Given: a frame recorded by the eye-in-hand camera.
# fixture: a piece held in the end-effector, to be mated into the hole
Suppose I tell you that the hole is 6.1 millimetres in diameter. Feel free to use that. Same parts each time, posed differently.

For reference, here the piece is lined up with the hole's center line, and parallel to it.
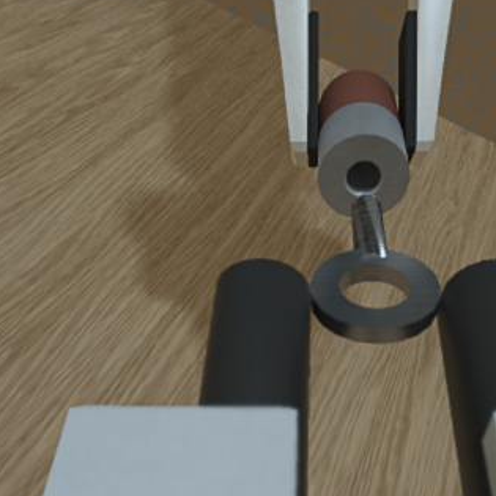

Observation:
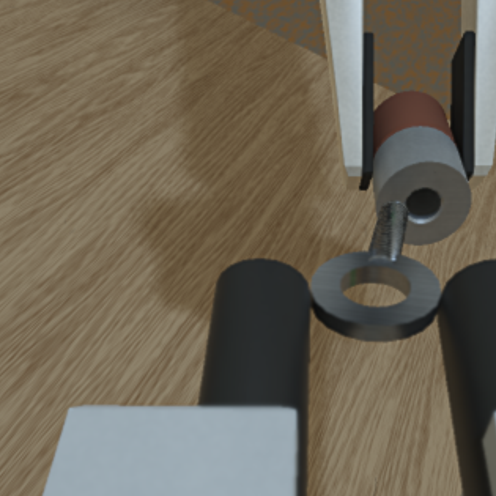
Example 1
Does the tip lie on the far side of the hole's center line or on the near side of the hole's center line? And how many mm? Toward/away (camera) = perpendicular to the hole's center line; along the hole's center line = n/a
Near side, 2.2 mm
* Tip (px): [394, 213]
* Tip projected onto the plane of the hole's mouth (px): [392, 201]
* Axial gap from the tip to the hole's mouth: 4.0 mm

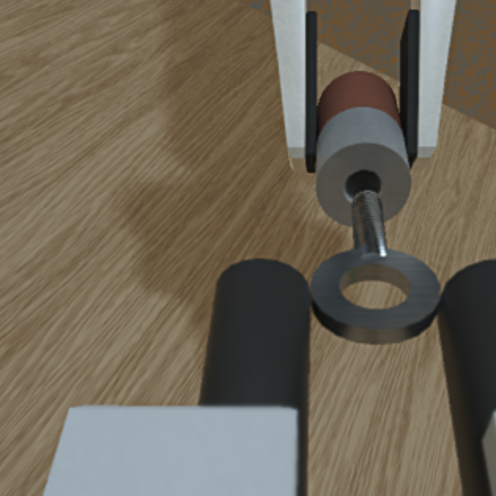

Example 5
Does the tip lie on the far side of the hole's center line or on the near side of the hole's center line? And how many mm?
Far side, 0.2 mm
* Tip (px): [366, 203]
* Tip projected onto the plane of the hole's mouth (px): [365, 188]
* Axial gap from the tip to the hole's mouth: 4.6 mm

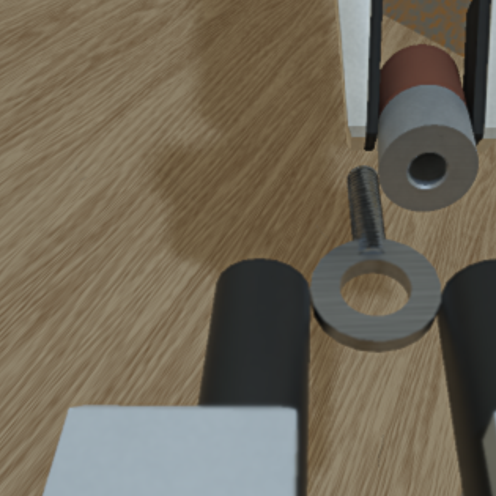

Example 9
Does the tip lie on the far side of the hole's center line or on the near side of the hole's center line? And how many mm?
Near side, 3.3 mm
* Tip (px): [362, 177]
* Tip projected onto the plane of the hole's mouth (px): [362, 160]
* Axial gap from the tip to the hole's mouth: 4.8 mm

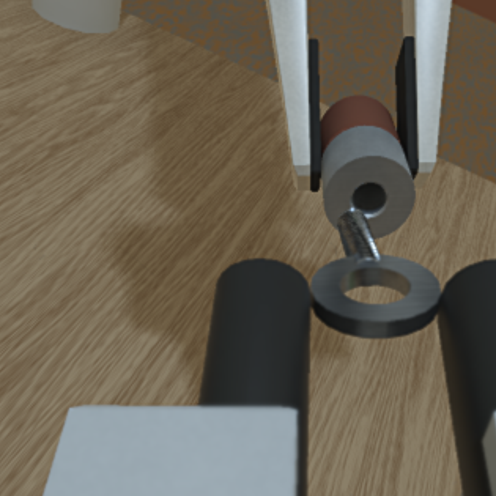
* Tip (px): [351, 221]
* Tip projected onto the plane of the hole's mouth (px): [348, 202]
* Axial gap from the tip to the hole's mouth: 6.9 mm

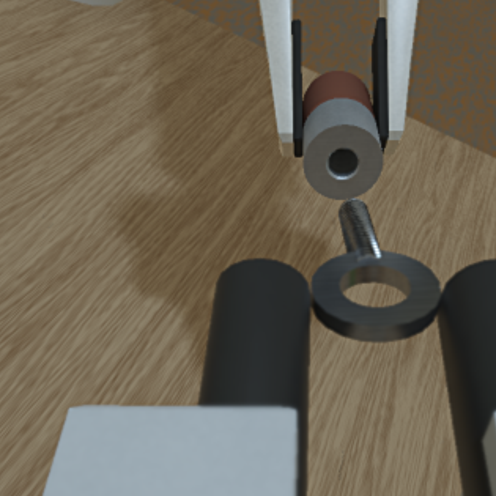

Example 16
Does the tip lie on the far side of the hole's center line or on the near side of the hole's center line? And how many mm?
Near side, 4.5 mm
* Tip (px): [352, 211]
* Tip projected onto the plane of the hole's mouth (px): [344, 141]
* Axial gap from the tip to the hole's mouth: 26.0 mm

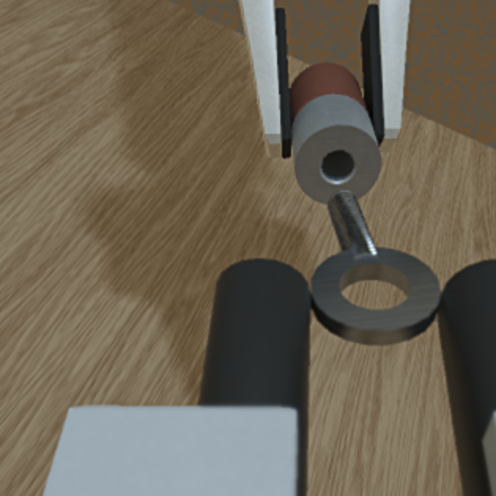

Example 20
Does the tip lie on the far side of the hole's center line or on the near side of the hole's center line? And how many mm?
Near side, 2.6 mm
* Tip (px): [341, 202]
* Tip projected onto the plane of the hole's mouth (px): [332, 155]
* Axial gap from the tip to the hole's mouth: 16.2 mm

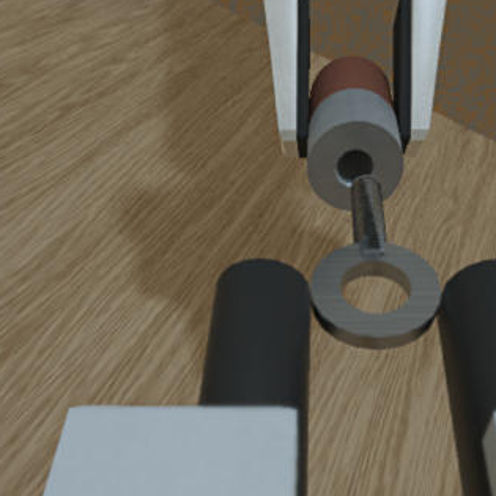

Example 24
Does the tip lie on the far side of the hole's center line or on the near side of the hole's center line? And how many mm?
Far side, 0.4 mm
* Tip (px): [365, 186]
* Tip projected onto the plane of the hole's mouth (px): [363, 169]
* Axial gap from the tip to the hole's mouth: 5.7 mm
